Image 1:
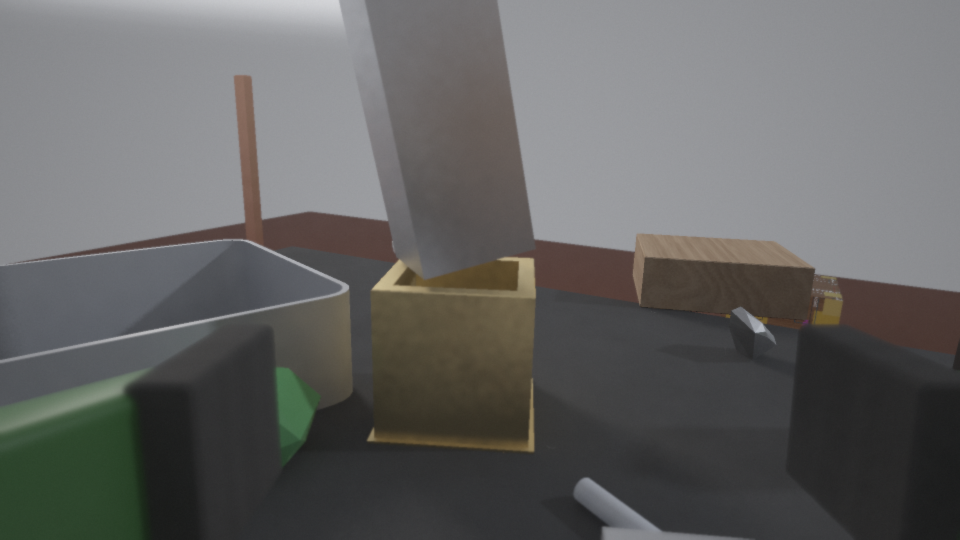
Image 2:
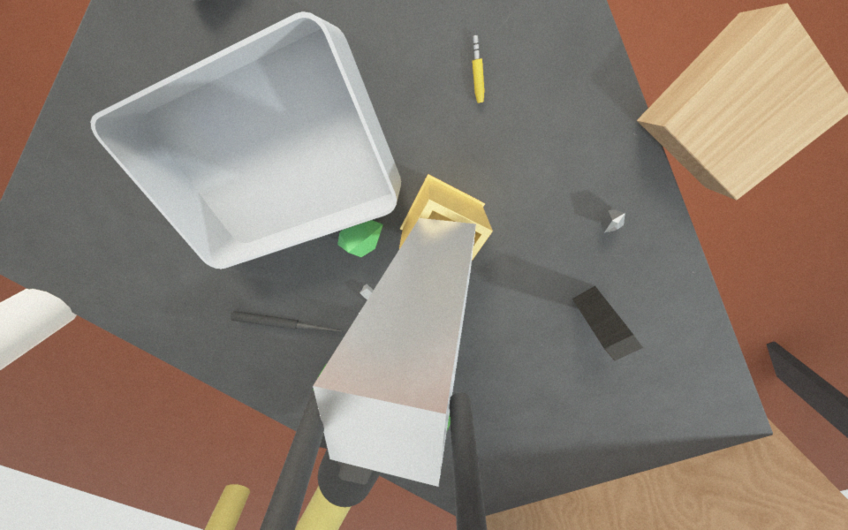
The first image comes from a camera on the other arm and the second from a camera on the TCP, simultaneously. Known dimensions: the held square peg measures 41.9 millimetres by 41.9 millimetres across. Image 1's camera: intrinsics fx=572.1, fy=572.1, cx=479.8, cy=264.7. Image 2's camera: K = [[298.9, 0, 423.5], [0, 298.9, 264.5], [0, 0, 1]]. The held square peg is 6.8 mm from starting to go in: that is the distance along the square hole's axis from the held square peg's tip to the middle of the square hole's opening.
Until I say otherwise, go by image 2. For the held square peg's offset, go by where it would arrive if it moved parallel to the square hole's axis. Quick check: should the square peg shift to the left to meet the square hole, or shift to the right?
It should shift to the left.

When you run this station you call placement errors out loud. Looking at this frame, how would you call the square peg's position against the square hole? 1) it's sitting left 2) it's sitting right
2

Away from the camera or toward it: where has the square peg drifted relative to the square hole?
Toward it

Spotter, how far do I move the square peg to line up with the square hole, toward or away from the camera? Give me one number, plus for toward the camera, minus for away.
-1.9 mm

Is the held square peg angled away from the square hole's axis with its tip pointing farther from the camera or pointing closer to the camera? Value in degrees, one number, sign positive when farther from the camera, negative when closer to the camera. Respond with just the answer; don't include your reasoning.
4

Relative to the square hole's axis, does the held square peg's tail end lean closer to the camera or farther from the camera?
closer

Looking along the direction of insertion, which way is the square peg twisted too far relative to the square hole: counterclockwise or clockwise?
counterclockwise

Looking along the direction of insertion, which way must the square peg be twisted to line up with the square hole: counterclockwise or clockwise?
clockwise

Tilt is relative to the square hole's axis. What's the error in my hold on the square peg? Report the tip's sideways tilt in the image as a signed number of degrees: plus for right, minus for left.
11°

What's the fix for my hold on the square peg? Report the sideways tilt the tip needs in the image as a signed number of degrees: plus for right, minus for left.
-11°
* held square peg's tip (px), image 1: x=462, y=253
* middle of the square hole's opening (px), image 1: x=461, y=272
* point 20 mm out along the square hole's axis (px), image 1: x=462, y=219
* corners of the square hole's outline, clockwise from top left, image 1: x=415, y=256, x=519, y=261, x=517, y=291, x=392, y=285
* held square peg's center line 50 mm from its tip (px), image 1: x=436, y=118
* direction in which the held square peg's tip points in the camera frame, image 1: [0.17, 0.95, 0.27]
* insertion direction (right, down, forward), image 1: [-0.02, 0.97, 0.25]
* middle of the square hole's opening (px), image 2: x=443, y=244
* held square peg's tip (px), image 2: x=445, y=246
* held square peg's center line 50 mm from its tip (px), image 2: x=433, y=281
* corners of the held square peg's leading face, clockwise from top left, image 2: x=419, y=218, x=476, y=223, x=470, y=273, x=418, y=266
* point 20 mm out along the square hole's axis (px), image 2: x=445, y=257
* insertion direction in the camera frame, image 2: [0.01, -0.54, 0.84]
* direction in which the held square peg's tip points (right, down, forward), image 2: [0.21, -0.48, 0.85]
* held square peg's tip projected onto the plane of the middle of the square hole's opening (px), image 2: x=445, y=242
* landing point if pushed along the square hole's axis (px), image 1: x=461, y=270

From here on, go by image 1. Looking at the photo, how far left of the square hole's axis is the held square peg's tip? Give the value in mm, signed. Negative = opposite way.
-0.1
